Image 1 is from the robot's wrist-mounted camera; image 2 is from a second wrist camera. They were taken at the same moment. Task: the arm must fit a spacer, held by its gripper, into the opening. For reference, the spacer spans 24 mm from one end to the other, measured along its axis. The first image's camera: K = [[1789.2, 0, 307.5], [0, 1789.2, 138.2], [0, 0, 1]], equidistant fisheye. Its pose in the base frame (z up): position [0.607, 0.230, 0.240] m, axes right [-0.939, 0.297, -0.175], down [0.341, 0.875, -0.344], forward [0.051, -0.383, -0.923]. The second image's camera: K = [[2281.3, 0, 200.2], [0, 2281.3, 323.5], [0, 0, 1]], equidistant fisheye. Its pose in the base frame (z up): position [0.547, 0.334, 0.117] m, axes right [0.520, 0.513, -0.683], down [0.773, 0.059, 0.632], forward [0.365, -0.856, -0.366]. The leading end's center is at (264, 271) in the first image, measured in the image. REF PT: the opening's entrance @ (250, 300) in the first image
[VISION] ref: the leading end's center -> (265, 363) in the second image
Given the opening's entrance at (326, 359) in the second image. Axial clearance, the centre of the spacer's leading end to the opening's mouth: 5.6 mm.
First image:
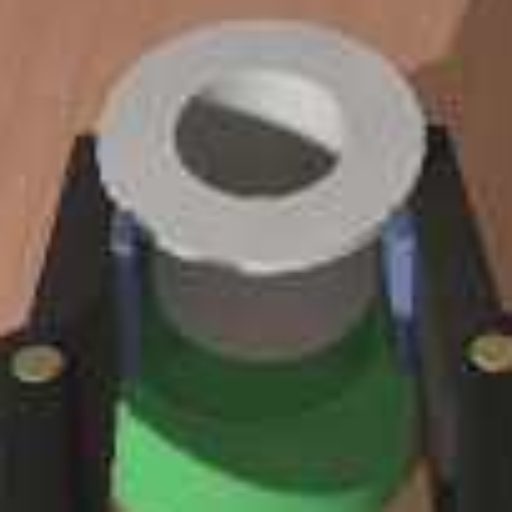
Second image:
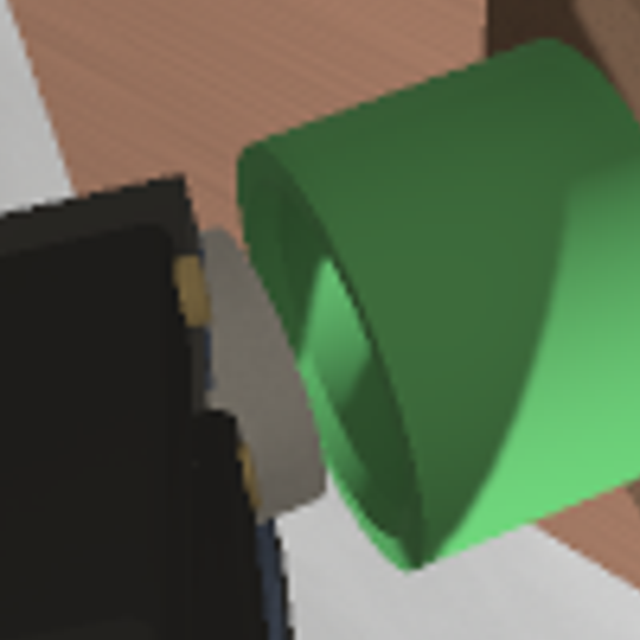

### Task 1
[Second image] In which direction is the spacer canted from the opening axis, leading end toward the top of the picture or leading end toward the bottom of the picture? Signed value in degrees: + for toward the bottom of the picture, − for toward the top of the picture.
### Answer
0
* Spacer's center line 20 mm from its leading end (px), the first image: (261, 159)
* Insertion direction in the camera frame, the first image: [0.00, 0.68, 0.74]
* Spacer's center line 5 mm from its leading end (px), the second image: (214, 383)
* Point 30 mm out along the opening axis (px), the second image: (18, 477)
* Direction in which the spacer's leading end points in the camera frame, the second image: [0.92, -0.35, 0.17]
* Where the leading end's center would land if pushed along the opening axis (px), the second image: (321, 342)
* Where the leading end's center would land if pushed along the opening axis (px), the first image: (265, 299)
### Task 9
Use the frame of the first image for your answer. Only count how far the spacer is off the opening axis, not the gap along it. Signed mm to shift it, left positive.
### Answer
1.8 mm
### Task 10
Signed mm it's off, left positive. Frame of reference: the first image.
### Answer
-1.8 mm
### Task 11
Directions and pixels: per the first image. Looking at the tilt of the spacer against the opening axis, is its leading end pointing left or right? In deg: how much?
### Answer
0 degrees
